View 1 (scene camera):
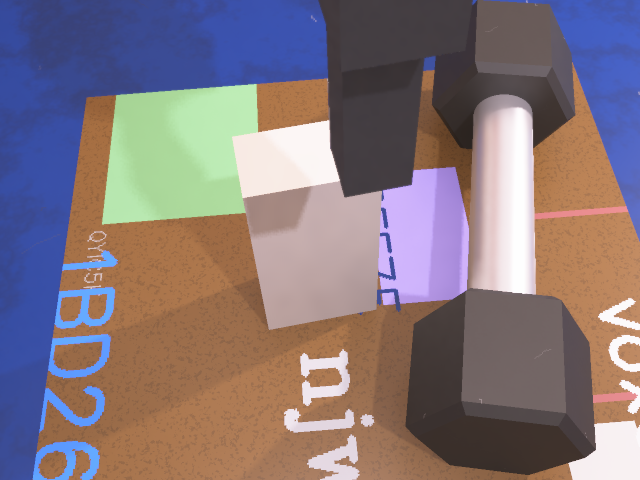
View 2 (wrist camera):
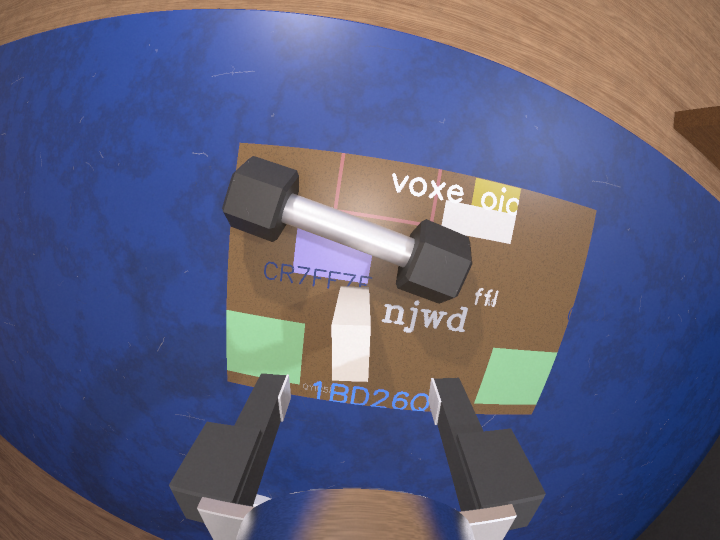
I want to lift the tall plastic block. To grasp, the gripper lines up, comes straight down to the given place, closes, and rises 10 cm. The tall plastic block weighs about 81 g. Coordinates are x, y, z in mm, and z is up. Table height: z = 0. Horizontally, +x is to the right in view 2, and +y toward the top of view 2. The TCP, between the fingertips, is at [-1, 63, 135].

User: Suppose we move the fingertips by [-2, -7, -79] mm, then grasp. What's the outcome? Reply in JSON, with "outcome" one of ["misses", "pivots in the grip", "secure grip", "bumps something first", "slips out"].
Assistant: {"outcome": "secure grip"}

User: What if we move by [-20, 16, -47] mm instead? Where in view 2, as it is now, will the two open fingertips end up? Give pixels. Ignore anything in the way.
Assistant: [272, 323] and [386, 326]

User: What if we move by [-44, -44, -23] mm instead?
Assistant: [240, 416] and [348, 425]
